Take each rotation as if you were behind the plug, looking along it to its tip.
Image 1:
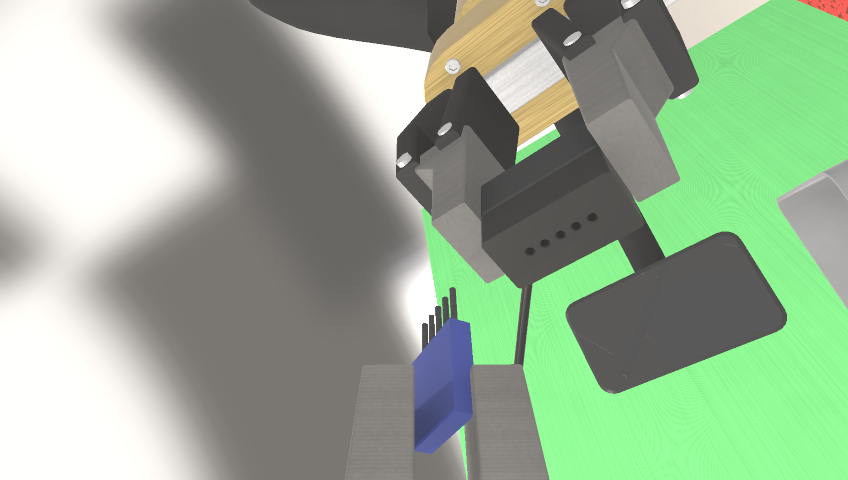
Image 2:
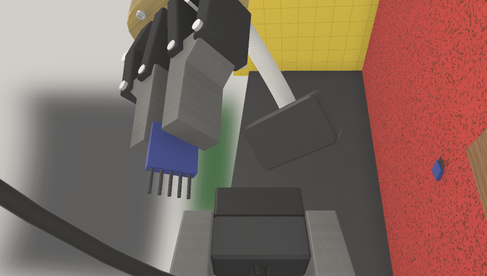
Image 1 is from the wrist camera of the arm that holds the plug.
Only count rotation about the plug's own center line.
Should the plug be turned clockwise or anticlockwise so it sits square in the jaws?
Anticlockwise

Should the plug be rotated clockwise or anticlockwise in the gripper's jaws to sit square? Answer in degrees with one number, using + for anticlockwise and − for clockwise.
24

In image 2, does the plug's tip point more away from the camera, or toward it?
Toward
